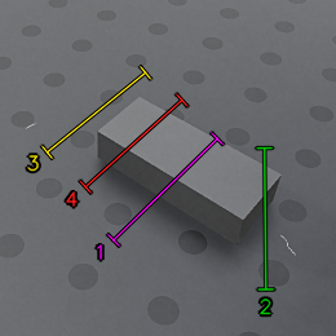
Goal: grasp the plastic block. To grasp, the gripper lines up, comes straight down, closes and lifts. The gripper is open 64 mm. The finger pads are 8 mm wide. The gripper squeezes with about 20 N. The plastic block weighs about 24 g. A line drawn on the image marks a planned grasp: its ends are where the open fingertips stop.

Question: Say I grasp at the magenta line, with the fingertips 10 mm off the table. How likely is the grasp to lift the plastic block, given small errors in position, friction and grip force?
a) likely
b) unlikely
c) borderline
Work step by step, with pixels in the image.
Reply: Open fingertips: (113, 240) and (217, 138)
Way in: clear.
The fingers overlap it by 5 mm from their tips.
Width at the pads: 26 mm
Once gripped, the pads press on it head-on.
Weight: about 24 g
Center of mass: (184, 165), 3 mm horizontally from the middle of where it's gripped
The pads can hold that.
Answer: a
